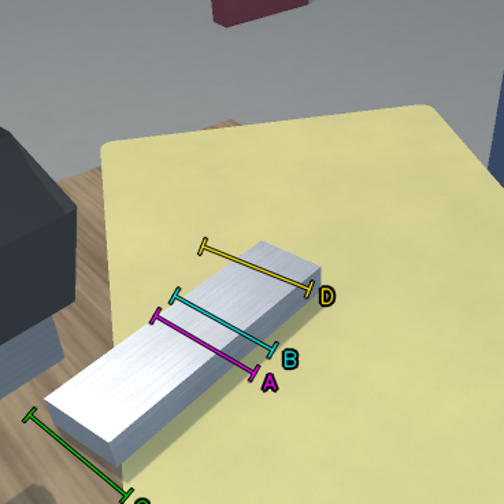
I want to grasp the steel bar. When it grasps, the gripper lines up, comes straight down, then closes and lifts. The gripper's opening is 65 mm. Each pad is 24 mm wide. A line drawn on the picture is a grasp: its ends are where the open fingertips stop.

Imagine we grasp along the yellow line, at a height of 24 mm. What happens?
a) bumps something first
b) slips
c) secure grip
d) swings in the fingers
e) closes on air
e
